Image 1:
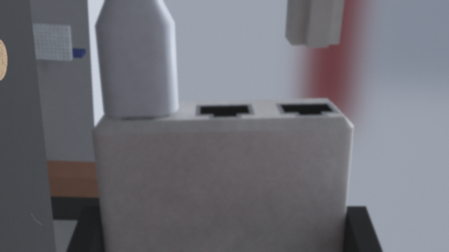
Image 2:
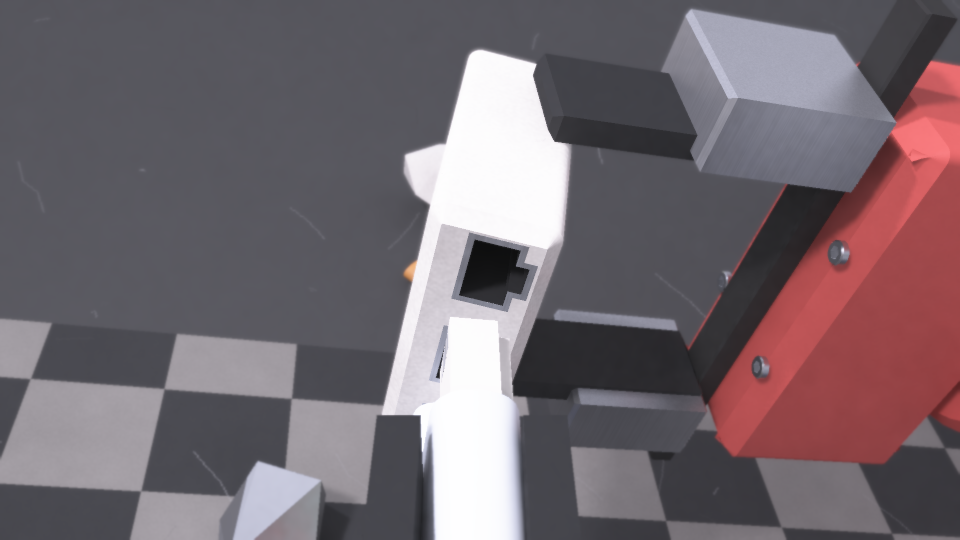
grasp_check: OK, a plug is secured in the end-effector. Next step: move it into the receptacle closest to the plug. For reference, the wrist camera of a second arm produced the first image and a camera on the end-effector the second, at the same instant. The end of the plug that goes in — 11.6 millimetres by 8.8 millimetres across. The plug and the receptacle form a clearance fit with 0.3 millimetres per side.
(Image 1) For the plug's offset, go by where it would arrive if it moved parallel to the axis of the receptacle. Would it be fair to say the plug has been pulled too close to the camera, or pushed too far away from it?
pushed
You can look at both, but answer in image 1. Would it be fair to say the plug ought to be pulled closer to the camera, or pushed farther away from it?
pulled
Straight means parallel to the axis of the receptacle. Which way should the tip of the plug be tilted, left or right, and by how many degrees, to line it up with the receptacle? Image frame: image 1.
Right, 2 degrees
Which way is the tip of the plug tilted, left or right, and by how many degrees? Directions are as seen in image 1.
Left, 2 degrees
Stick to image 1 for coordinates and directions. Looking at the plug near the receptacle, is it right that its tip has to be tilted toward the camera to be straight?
Yes
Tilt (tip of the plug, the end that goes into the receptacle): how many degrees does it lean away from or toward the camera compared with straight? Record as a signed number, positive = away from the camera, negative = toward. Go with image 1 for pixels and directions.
8°
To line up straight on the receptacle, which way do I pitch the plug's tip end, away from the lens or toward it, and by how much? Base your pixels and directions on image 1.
Toward the lens, 8°
